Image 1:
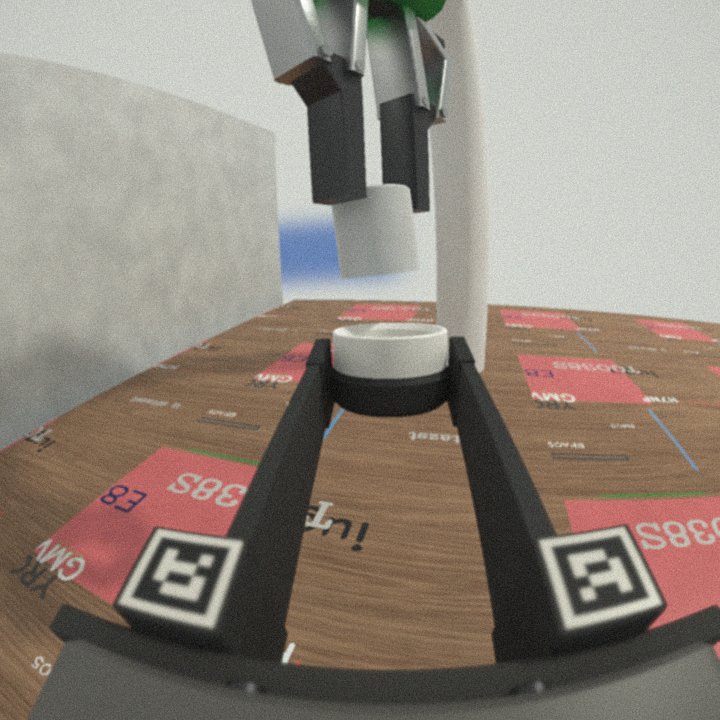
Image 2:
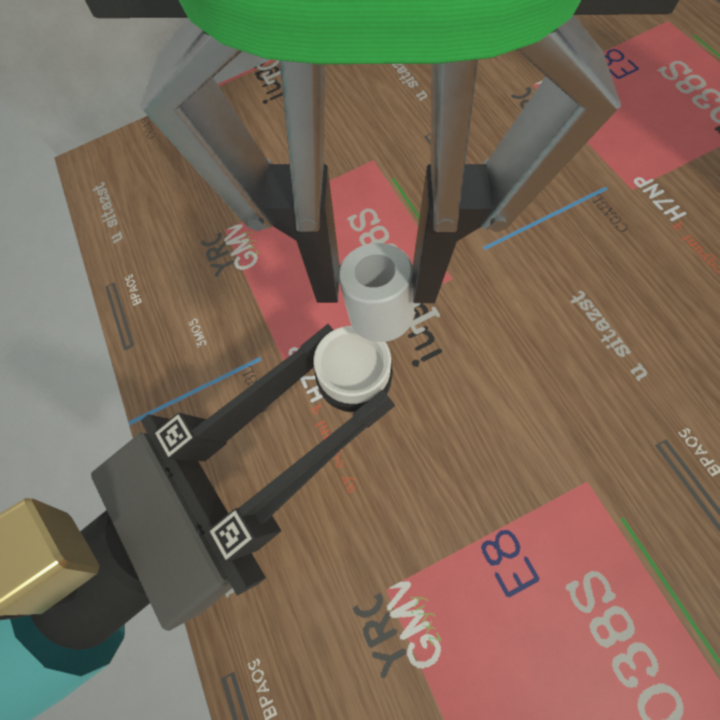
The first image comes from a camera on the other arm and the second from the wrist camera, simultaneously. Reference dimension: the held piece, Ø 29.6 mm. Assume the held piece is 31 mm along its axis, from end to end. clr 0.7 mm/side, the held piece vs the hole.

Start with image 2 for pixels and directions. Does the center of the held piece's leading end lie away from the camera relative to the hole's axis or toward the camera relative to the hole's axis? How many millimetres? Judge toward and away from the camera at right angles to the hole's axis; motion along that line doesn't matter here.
14 mm away
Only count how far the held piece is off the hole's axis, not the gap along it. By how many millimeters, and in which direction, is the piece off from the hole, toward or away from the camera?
14 mm away from the camera
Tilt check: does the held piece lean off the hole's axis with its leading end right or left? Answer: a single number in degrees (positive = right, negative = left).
6
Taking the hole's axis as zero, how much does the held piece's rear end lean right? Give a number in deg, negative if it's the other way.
-6
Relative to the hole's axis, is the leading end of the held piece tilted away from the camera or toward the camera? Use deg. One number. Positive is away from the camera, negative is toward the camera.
-3
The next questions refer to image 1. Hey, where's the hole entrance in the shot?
(389, 329)
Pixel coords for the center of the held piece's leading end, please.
(380, 273)
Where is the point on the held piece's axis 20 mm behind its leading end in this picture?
(373, 220)
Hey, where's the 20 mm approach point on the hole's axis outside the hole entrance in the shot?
(388, 268)
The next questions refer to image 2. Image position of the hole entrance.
(352, 359)
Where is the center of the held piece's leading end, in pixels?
(381, 313)
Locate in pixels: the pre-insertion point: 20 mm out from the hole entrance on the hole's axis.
(350, 340)
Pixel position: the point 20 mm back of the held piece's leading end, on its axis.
(377, 287)
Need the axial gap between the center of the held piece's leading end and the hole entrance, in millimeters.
19
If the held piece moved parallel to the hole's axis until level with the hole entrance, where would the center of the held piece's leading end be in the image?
(380, 332)
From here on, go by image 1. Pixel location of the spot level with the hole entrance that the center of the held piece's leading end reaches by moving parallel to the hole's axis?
(381, 322)
